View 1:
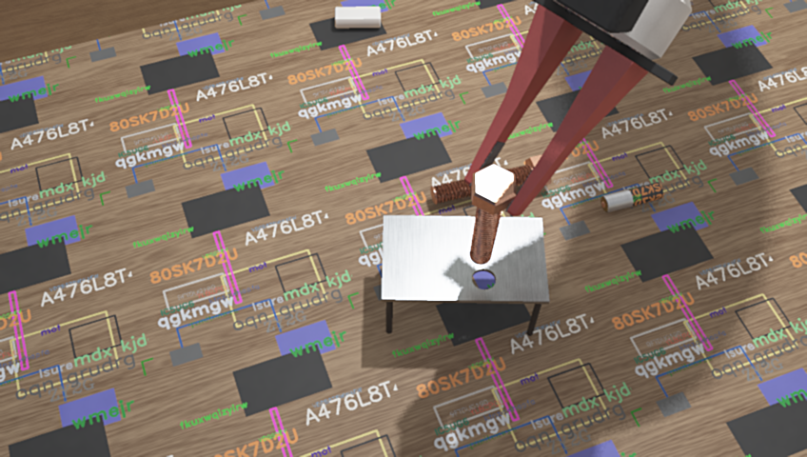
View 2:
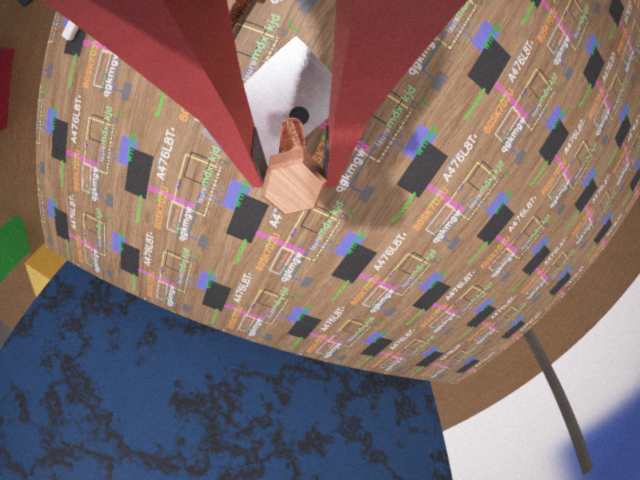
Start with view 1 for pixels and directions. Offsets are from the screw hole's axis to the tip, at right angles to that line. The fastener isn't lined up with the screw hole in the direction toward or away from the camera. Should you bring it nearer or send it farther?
Farther

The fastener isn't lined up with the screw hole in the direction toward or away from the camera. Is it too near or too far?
Too near

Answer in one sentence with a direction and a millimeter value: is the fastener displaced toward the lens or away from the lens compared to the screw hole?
It is displaced 1 mm toward the lens.

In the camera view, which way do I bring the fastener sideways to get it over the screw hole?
To the right

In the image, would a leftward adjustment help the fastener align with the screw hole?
No

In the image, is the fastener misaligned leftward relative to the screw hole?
Yes

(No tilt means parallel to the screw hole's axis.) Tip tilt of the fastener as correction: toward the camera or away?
As correction, the tip should be tilted 6° toward the camera.

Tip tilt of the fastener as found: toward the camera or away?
As found, the tip is tilted 6° away from the camera.
